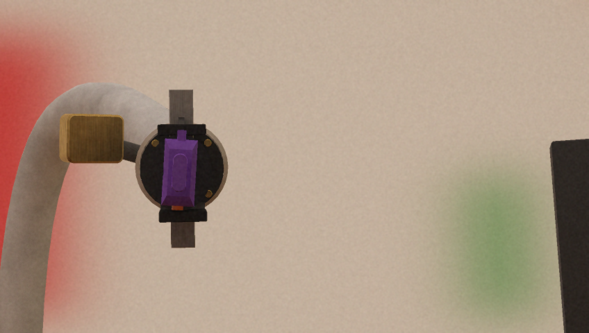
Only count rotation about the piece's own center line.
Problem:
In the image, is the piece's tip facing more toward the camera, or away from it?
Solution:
toward

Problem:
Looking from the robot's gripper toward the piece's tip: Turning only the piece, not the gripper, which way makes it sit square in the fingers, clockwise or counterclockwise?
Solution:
clockwise

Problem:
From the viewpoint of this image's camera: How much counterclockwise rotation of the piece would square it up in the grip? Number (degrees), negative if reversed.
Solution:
4

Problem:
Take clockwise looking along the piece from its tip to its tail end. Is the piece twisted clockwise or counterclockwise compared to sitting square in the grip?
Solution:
clockwise

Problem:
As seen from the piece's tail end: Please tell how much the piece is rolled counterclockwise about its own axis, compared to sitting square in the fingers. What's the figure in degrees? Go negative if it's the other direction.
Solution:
4
